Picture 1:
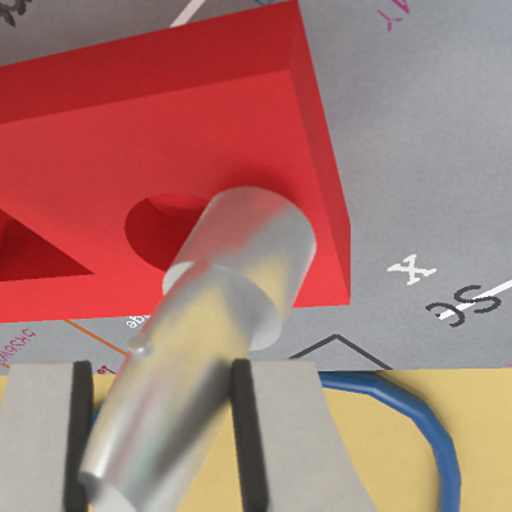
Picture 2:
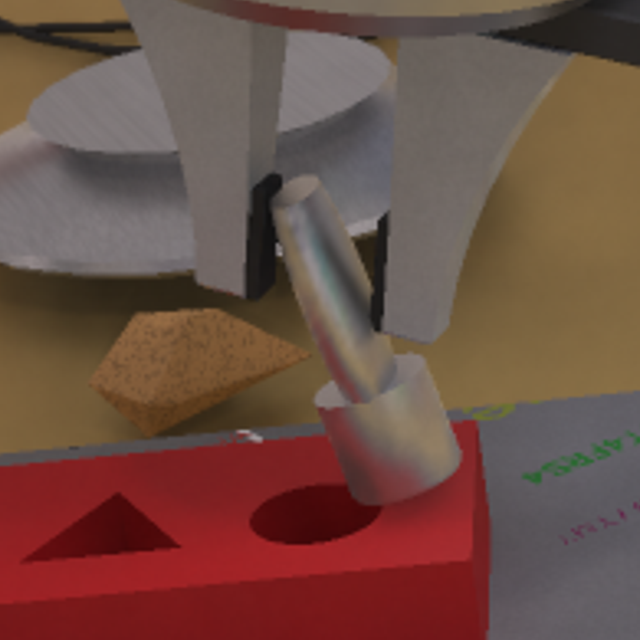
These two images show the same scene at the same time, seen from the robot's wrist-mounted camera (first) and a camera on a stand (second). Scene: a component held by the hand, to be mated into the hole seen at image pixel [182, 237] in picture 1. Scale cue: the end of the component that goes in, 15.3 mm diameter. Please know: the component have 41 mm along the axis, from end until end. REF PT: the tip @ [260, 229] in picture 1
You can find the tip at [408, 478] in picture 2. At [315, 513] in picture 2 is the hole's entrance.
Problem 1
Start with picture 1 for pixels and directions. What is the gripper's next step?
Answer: Swing the component's rear end 14 degrees right, pivoting on its tip. Move the component 10 mm left and 7 mm farther from the camera. Then push it straight in.

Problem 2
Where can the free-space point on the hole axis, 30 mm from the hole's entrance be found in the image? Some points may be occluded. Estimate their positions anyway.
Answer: [137, 424]

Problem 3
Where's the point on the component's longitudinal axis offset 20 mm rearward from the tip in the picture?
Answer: [201, 343]

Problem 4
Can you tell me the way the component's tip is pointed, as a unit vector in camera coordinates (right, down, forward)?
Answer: [0.45, -0.64, 0.62]

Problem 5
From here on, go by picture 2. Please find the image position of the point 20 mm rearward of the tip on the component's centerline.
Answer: [353, 341]

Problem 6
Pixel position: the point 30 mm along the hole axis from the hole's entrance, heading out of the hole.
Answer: [283, 301]

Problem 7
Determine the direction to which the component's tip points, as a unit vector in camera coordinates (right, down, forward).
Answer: [0.35, 0.90, 0.27]

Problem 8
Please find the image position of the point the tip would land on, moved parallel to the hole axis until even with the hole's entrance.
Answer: [410, 495]

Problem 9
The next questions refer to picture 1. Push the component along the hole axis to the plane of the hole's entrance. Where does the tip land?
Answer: [262, 216]

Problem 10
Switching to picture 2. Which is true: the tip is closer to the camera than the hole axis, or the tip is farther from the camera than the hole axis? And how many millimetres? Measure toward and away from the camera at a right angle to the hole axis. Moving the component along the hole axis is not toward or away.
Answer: 1 mm farther

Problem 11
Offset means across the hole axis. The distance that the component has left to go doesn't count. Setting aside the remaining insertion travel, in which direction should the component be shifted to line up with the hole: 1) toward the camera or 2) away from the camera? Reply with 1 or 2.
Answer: 1
